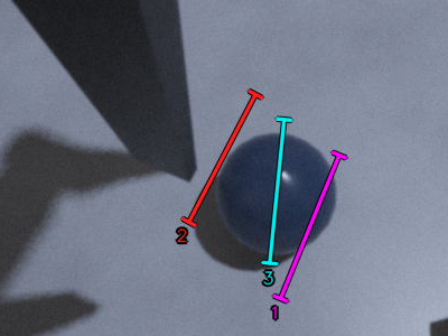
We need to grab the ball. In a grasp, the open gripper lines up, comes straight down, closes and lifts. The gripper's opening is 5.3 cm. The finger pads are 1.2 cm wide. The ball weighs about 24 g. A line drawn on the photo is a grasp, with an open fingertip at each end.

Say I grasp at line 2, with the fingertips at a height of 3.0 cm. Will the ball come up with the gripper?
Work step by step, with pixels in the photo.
Open fingertips: [188, 222] and [255, 94]
Way in: clear.
The fingers overlap it by 0.5 cm from their tips.
They meet a corner or a slope.
That's too steep for friction to hold.
Answer: No.
